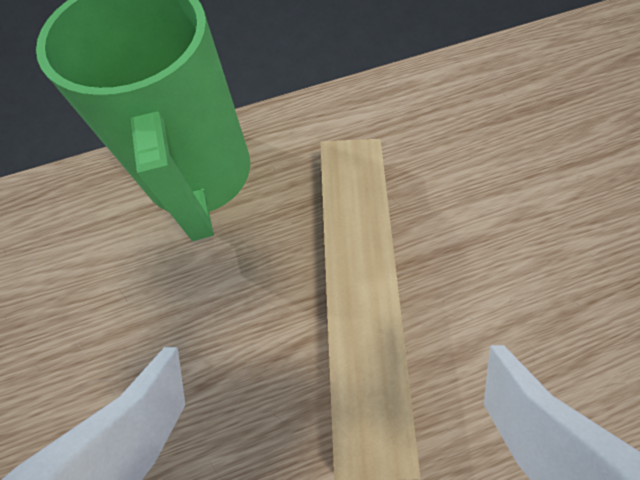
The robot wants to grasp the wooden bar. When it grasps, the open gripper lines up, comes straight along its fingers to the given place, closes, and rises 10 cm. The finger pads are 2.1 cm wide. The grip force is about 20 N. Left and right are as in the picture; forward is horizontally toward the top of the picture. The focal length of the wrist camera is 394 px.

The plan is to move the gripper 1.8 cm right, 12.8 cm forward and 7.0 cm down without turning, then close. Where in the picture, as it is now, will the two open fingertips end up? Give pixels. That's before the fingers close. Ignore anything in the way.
(282, 163) and (438, 160)

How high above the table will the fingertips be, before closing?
1.7 cm

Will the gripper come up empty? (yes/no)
no
